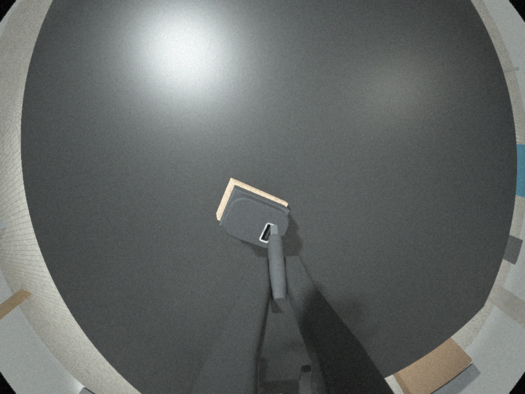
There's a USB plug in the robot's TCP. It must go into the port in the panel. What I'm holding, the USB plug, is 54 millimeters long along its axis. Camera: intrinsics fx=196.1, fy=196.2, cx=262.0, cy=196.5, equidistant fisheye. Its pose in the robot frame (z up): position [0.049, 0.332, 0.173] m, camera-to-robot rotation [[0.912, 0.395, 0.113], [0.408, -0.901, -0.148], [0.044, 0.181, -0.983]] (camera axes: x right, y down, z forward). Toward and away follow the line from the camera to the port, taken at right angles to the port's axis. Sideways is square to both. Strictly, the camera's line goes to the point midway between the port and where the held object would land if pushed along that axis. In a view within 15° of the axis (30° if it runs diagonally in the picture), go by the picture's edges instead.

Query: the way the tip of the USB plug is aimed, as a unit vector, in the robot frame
[-0.10, 0.32, -0.94]

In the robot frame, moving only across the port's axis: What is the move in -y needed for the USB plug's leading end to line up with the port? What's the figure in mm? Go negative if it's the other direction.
6

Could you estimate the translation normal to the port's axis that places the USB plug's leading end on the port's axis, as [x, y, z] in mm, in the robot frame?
[0.1, -5.6, 0.0]

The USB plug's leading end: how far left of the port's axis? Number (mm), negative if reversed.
-4

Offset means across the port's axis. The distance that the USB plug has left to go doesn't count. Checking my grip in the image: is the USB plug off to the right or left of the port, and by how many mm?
Right, 4 mm

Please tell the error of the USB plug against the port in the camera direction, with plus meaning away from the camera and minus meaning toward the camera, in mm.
-4 mm

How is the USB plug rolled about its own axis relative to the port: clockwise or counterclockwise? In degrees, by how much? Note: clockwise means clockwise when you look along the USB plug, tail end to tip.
27° counterclockwise

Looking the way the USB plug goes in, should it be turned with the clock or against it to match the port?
With it

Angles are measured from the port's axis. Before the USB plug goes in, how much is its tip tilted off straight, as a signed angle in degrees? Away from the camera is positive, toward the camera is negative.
-13°

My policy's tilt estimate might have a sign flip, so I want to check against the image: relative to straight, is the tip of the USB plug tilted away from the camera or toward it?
The tip is tilted toward the camera.
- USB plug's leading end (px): x=273, y=231
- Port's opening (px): x=267, y=232
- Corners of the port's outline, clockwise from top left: x=267, y=223, x=274, y=226, x=267, y=241, x=260, y=239
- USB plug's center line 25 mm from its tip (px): x=275, y=260
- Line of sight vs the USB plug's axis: 41°
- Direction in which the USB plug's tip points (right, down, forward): [0.00, -0.50, 0.86]
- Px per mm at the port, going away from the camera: 1.3
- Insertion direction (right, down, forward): [-0.14, -0.22, 0.97]
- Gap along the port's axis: 11 mm
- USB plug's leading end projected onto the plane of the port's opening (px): x=270, y=226
